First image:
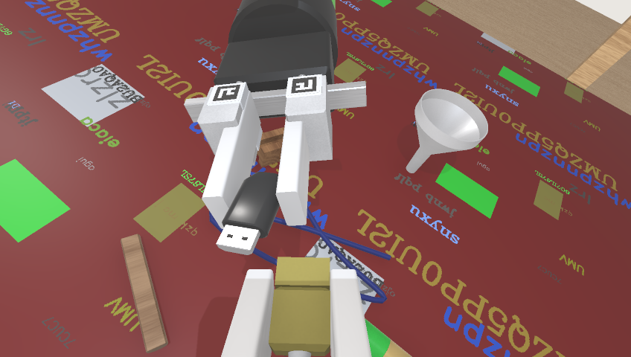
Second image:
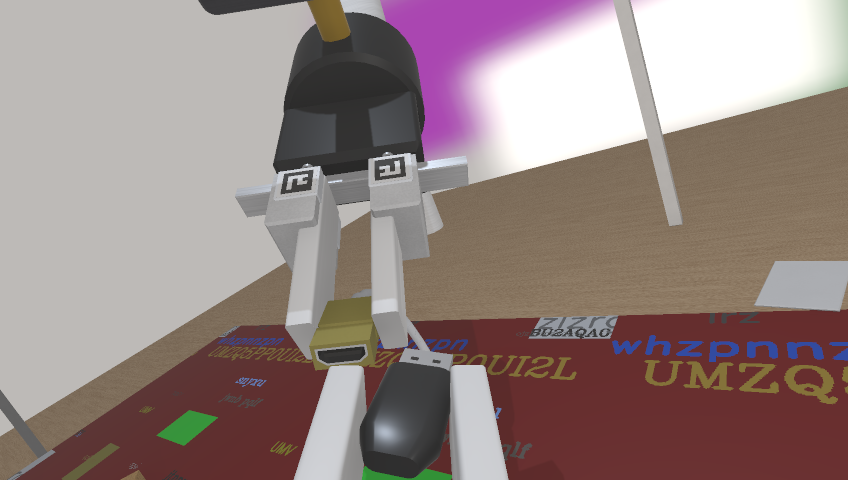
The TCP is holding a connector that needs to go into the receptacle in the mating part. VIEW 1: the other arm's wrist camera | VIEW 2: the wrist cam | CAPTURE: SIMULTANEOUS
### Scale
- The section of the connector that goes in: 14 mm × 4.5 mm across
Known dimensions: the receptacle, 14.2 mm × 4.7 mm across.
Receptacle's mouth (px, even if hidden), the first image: (304, 263)
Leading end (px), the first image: (234, 250)
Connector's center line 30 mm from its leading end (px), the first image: (263, 189)
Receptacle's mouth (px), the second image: (342, 355)
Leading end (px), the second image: (429, 357)
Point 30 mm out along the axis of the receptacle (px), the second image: (320, 431)
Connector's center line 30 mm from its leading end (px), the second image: (399, 438)
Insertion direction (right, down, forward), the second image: [0.00, -0.36, 0.93]
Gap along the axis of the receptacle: 4.9 mm
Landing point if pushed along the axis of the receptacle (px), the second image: (428, 347)
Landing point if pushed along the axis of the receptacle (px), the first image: (231, 262)

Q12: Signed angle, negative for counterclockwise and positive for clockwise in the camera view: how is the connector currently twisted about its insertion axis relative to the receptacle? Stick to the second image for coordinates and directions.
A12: 7°

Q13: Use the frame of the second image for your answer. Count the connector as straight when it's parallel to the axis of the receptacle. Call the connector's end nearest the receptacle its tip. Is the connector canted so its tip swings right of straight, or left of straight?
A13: Right

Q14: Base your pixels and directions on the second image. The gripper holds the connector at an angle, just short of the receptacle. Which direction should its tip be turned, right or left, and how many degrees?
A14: Left, 13 degrees

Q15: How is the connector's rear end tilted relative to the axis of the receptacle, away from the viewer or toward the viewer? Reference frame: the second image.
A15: Away

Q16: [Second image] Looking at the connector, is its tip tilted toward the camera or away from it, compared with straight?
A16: toward

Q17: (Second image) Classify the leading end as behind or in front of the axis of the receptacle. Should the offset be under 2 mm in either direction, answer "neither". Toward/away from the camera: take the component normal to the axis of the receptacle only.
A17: In front

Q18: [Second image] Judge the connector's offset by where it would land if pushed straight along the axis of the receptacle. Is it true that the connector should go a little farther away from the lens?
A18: Yes

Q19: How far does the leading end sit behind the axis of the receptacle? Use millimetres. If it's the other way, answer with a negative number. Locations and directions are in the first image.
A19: +5.1

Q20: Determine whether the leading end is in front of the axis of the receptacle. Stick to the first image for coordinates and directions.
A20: No

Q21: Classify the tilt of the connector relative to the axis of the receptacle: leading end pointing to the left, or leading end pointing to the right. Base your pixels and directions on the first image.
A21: Left

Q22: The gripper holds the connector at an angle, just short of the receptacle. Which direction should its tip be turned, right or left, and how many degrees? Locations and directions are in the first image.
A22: Right, 13 degrees
